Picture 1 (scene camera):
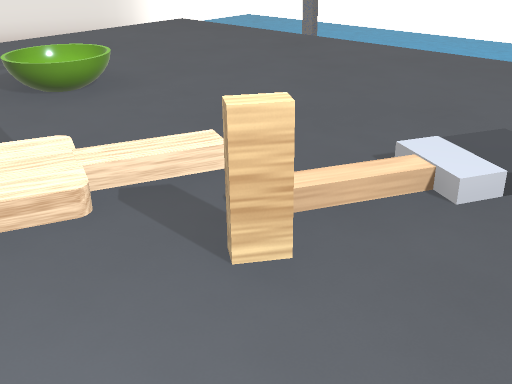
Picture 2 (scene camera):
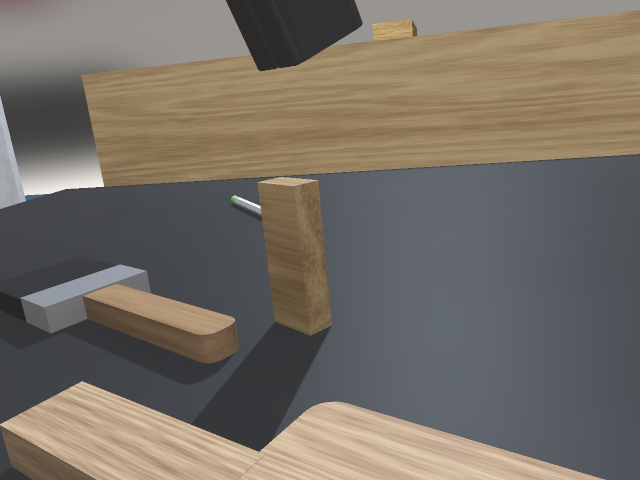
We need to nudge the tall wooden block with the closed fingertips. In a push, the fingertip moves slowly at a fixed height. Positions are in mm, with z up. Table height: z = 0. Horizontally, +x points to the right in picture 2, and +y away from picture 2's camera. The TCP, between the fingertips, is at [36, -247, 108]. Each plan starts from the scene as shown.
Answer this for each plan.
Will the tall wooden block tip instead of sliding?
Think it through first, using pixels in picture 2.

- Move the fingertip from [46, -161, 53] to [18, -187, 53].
Center of mass: [295, 254]
Path: [349, 186] to [283, 204]
The push is 53 mm up, and the edge of the base is 7 mm past the center of mass.
Tipping takes table friction over about 0.1, and most tables have more.
Answer: Yes.

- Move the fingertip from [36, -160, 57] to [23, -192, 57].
Center of mass: [295, 254]
Path: [325, 178] to [293, 194]
The push is 57 mm up, and the edge of the base is 7 mm past the center of mass.
Tipping takes table friction over about 0.1, and most tables have more.
Answer: Yes.
